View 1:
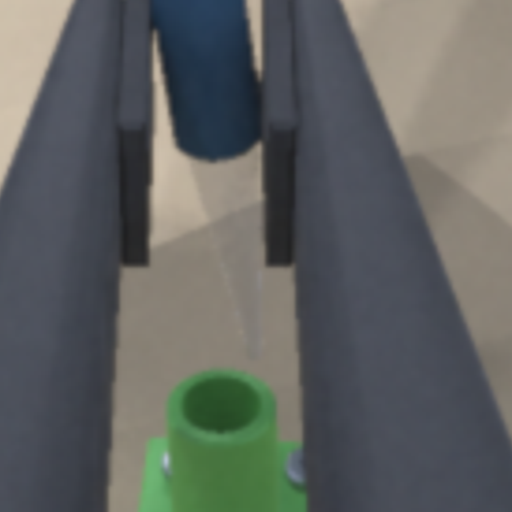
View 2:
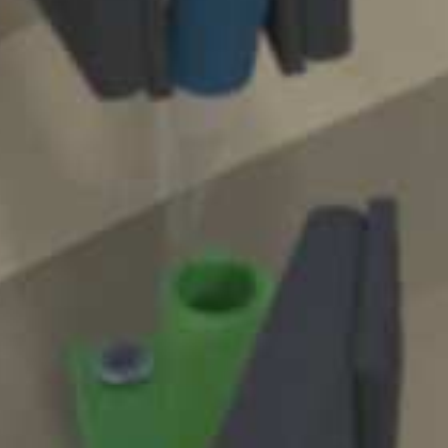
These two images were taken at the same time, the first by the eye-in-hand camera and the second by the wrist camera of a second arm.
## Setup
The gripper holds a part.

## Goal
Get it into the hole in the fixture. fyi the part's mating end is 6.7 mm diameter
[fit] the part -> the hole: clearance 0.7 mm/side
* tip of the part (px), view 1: [256, 356]
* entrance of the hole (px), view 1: [221, 404]
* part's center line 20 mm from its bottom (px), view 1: [227, 182]
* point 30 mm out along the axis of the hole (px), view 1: [212, 168]
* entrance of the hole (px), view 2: [216, 287]
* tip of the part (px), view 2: [178, 247]
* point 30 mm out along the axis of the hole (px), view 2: [205, 46]
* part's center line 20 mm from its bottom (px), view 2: [200, 103]
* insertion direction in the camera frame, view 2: [-0.06, 0.73, 0.68]
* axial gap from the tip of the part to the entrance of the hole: 6 mm
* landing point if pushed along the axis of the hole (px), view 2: [181, 294]
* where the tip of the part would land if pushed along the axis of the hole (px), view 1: [257, 402]
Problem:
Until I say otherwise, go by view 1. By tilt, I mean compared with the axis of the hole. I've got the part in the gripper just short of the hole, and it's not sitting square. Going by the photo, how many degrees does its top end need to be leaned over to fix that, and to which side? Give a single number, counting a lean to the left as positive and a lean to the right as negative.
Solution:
-6.6°
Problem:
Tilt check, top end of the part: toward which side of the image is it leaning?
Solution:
Left
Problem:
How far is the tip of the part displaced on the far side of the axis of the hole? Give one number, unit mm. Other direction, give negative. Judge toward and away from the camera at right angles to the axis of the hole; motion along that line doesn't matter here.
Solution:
0
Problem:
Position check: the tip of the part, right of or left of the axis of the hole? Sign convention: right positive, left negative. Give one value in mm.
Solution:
4
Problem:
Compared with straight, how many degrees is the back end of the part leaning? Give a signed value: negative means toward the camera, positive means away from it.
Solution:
+8.4°
